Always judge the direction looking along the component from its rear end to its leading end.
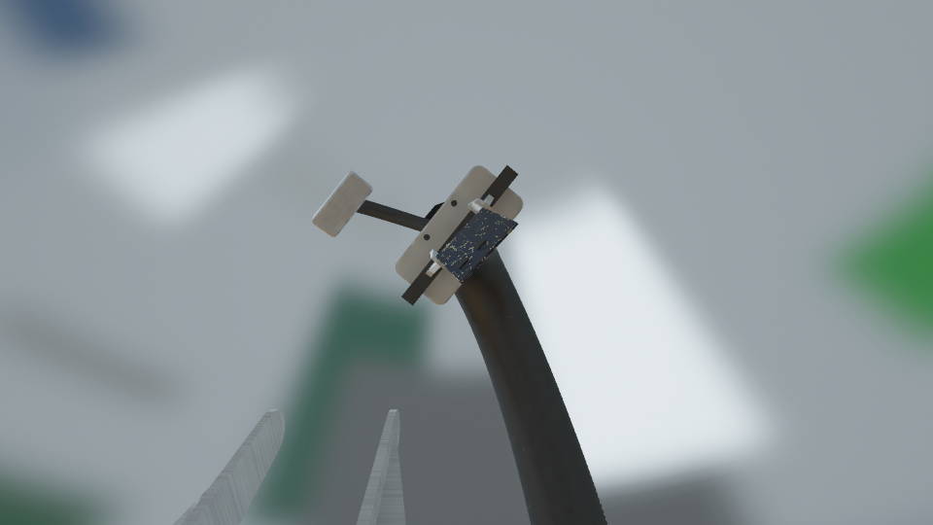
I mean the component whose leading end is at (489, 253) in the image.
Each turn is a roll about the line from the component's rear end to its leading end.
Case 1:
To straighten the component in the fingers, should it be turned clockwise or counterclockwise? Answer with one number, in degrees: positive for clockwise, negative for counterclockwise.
+5

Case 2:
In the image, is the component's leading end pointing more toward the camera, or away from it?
Toward
